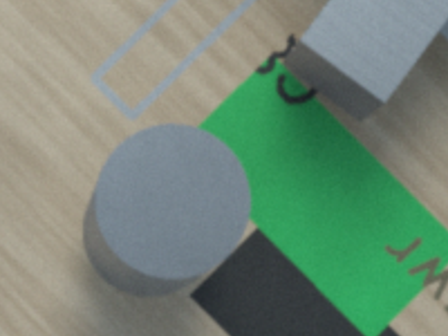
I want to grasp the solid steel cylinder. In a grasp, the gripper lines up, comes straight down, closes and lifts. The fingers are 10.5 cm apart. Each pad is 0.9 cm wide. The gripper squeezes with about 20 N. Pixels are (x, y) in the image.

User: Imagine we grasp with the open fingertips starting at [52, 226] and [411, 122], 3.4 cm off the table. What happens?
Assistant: It's held firmly, and lifts cleanly.
